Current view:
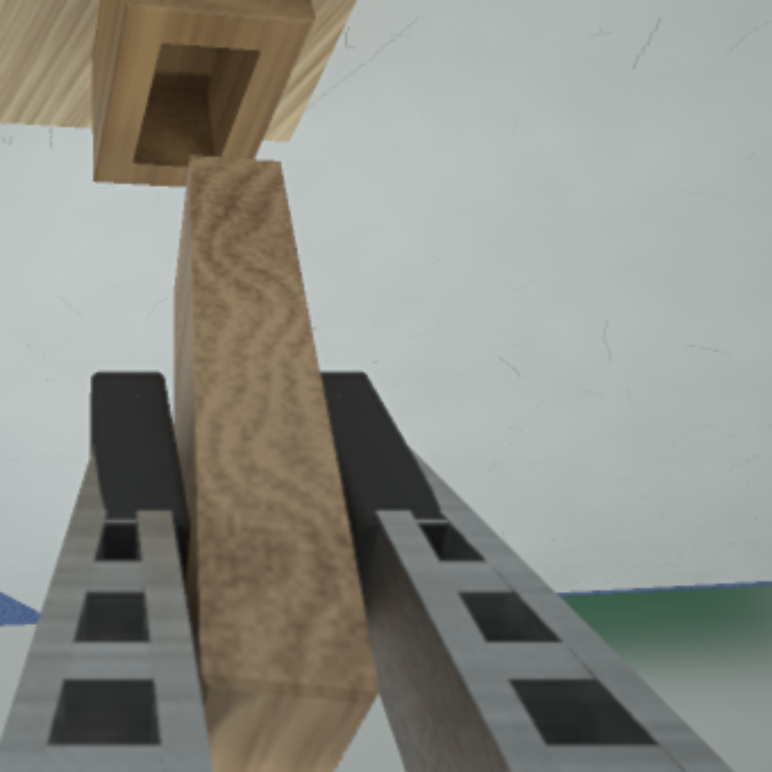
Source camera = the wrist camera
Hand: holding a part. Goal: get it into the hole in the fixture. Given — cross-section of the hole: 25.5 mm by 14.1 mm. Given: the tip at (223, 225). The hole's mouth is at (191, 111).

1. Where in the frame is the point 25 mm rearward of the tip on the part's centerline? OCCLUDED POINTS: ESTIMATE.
(232, 340)
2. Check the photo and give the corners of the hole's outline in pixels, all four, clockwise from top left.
(161, 42), (261, 50), (216, 169), (132, 163)
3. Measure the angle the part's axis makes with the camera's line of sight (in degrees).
36
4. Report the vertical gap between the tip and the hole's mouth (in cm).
1.5
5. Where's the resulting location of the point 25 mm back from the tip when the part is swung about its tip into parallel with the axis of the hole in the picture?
(241, 377)
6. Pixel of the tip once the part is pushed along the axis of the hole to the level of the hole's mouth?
(214, 150)
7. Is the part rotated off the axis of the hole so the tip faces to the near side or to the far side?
Far side
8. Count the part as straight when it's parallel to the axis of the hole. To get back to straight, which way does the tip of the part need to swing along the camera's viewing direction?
Toward the camera
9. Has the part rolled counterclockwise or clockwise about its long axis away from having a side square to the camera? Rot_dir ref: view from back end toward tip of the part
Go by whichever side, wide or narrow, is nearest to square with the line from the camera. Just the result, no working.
Clockwise
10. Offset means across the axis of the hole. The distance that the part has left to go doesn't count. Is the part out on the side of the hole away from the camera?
Yes
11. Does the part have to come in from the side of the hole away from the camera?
Yes
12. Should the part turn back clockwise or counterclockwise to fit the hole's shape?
clockwise
